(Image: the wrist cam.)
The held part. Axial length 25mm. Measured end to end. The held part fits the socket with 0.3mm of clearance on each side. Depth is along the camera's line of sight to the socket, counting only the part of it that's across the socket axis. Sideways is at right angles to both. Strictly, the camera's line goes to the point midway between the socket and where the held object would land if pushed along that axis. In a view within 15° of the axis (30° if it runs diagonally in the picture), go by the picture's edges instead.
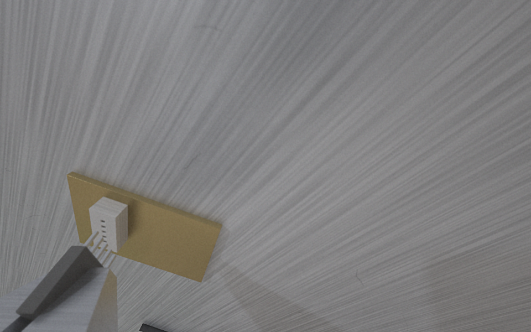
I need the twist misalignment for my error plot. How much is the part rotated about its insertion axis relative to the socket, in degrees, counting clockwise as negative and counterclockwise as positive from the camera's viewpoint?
20°

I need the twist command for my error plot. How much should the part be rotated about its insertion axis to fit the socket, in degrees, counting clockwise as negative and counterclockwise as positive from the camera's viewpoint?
-20°

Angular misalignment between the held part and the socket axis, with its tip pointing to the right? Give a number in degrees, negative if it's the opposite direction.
-7

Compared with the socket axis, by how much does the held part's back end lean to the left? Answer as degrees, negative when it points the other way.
-7

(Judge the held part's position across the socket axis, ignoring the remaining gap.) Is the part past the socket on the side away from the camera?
No

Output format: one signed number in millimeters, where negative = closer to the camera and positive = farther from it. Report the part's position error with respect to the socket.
-17.2

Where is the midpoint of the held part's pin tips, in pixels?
(106, 244)

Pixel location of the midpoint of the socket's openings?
(103, 232)

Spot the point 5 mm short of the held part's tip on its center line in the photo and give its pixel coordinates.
(97, 257)

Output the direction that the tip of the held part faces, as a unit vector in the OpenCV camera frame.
[0.03, -0.59, 0.81]

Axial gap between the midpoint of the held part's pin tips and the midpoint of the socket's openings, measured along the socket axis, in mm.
11.8 mm
